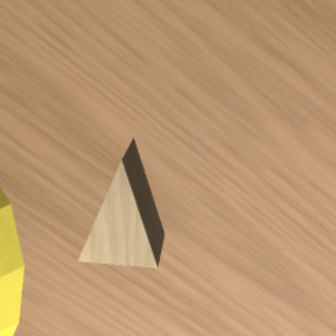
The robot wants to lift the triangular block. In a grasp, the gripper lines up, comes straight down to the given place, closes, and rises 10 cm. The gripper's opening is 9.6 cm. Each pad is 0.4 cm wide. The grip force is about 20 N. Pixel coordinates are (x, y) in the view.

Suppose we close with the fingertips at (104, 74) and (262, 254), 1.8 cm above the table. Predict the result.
The fingers miss it, and close on air.
